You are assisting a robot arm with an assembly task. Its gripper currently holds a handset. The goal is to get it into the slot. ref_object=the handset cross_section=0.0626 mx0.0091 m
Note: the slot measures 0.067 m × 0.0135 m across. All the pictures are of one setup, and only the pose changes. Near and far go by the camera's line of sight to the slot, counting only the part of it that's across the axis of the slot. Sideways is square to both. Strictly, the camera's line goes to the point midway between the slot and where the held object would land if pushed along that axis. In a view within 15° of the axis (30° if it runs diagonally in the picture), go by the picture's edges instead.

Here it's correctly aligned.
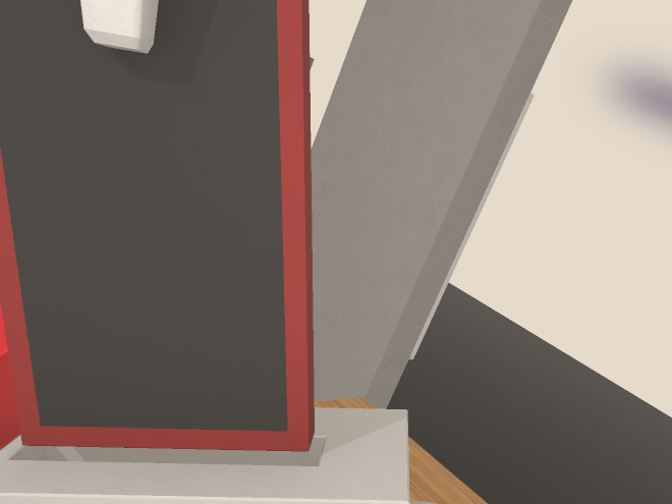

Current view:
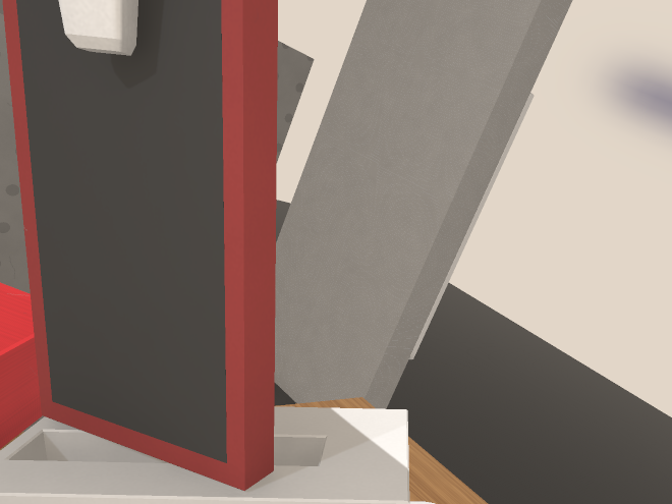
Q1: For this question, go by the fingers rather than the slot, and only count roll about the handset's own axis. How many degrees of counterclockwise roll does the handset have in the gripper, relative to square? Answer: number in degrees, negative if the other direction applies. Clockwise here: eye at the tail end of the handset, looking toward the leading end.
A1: -27
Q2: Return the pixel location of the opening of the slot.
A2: (174, 446)
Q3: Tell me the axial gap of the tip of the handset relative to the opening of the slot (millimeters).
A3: 1.1

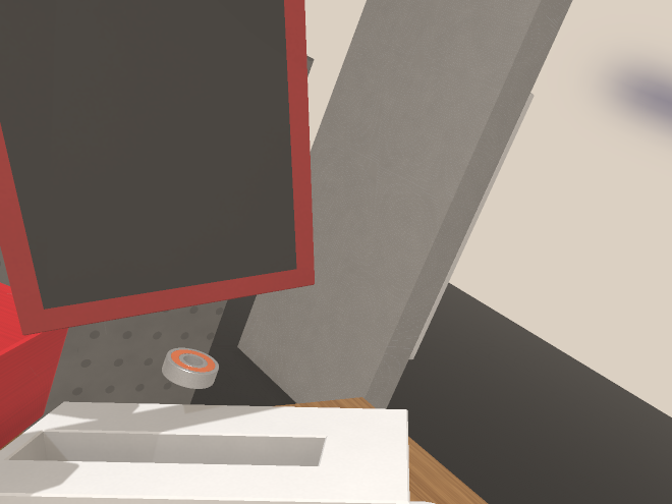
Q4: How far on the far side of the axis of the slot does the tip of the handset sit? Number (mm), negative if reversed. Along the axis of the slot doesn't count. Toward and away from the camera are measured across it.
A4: 9.8
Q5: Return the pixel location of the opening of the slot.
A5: (174, 446)
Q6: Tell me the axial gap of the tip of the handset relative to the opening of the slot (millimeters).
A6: 31.6

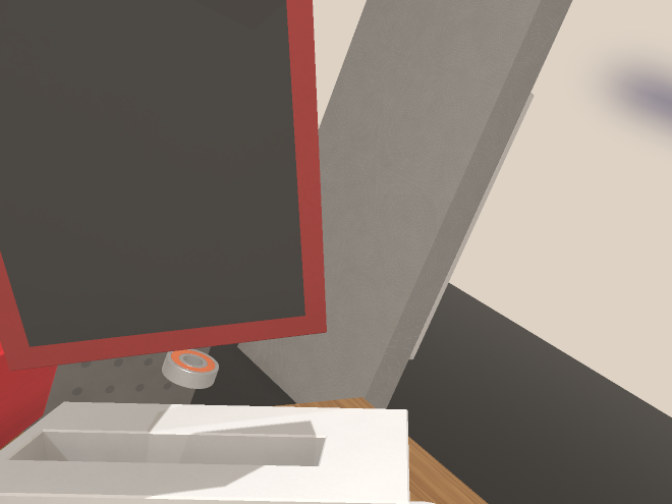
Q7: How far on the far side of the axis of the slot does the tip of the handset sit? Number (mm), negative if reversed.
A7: -1.3
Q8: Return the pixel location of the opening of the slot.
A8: (174, 446)
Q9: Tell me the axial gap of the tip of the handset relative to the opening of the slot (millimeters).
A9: 25.6

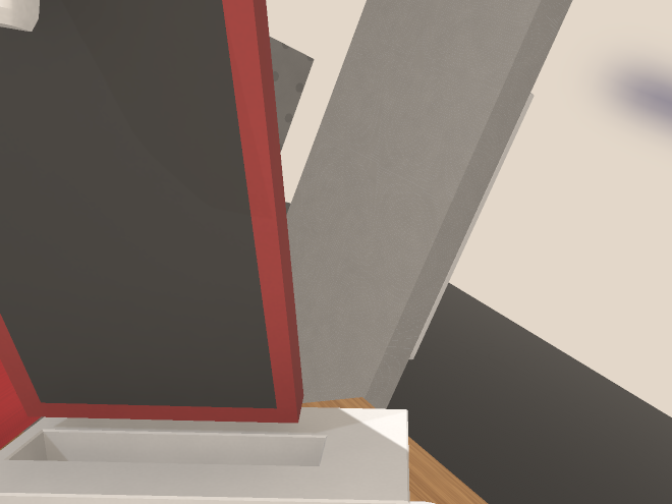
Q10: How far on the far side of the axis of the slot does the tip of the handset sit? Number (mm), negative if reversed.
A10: 9.5
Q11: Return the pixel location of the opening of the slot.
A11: (174, 446)
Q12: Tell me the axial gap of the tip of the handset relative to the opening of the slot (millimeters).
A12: 5.8

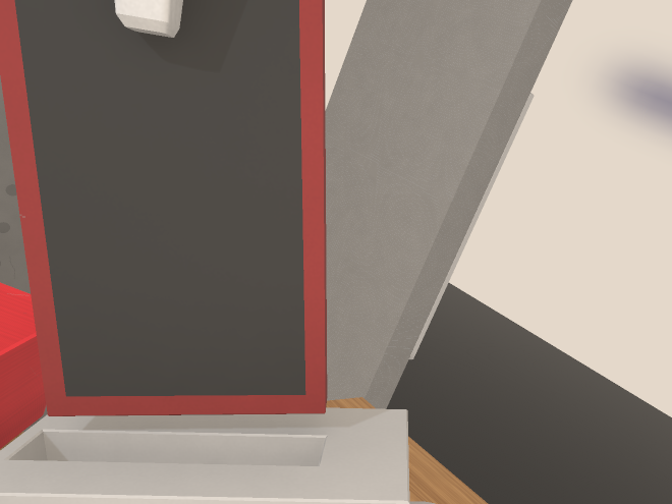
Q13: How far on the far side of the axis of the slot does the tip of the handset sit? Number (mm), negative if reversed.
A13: 7.2
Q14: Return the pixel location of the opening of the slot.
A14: (174, 446)
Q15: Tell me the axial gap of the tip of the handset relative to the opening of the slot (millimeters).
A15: 5.9

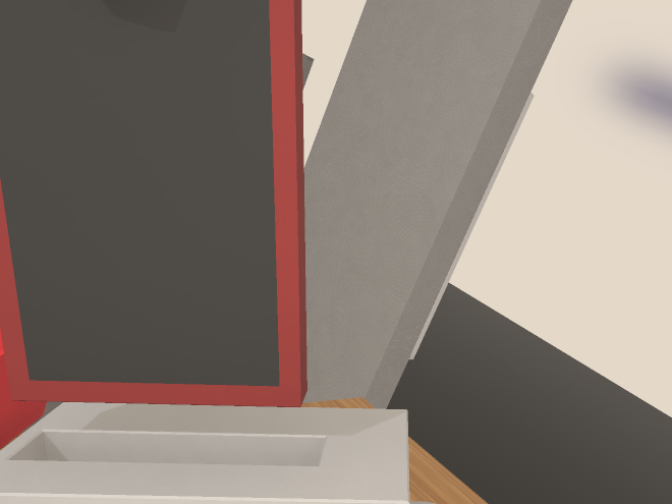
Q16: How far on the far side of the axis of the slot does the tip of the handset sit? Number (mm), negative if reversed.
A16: 1.8
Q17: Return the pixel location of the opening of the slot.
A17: (174, 446)
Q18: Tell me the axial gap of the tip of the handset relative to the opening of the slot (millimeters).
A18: 11.9
